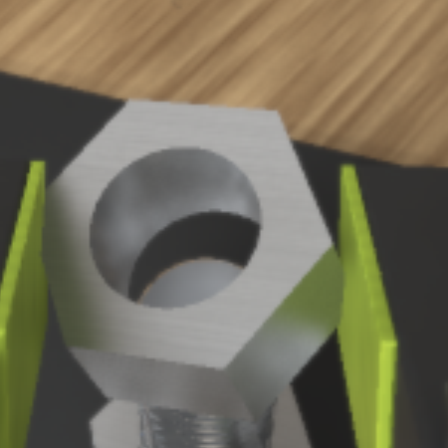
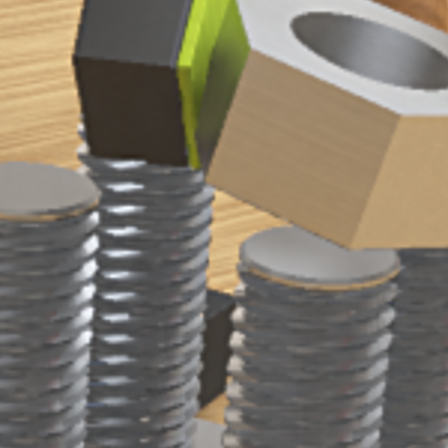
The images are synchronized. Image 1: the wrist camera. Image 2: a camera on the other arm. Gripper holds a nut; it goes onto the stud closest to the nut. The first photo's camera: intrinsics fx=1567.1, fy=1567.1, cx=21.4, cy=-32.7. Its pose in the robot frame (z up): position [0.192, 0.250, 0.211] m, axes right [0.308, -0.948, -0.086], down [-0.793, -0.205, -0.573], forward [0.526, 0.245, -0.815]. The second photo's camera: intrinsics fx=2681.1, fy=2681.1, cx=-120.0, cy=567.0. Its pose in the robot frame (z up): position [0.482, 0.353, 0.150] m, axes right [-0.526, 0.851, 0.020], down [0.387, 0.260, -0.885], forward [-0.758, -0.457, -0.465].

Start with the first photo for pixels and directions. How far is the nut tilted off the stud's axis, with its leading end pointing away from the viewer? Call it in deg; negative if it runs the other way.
0

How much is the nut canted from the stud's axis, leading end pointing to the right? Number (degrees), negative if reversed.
14

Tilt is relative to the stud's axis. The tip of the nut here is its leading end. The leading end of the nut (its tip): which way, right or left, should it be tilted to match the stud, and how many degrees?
Left, 14°

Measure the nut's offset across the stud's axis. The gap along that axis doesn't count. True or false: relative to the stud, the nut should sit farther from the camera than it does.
False

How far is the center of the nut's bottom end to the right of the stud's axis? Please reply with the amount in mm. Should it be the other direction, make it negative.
0

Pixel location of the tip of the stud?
[208, 326]

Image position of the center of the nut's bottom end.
[208, 285]

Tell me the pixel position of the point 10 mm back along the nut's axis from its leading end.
[183, 242]

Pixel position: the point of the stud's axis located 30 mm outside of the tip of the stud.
[211, 192]

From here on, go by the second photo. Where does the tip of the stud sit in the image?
[319, 251]

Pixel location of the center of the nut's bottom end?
[325, 183]

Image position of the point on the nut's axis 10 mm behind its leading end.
[361, 86]

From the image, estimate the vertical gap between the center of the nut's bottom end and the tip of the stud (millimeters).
7

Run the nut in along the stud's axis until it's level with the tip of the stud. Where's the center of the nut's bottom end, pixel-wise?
[318, 255]

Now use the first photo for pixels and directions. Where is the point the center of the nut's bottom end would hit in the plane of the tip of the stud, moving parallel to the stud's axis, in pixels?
[207, 314]

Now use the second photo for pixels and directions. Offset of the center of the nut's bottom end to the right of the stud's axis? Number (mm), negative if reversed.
0
